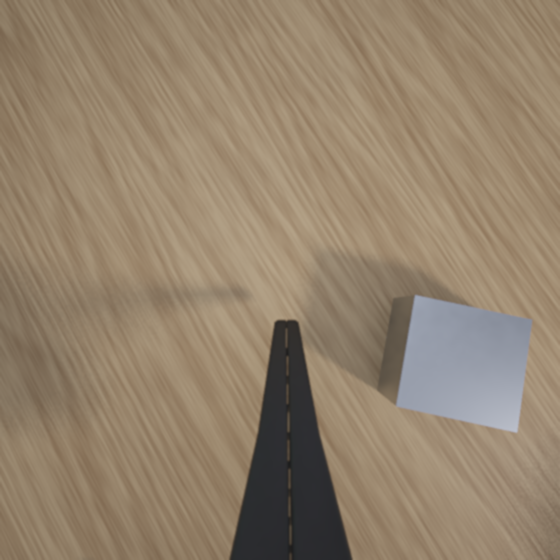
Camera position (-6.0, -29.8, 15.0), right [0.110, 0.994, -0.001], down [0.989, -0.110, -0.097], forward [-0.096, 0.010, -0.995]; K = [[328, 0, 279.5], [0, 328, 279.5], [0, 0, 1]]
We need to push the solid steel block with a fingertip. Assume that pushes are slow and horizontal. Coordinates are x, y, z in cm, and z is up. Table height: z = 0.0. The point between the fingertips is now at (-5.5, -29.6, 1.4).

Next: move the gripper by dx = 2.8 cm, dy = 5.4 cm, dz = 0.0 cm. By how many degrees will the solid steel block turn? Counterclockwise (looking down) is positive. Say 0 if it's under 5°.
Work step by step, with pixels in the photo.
The push goes from (286, 322) to (427, 377).
In the photo, it goes mostly right.
The center of mass is at (448, 357).
The push's line passes below the center of mass.
Pushing right, below the center of mass, turns it counterclockwise.
Answer: 32

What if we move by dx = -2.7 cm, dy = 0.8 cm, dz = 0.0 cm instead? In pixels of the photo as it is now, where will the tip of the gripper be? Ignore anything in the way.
(297, 255)

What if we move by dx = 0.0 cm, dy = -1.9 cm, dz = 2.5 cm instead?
(231, 331)
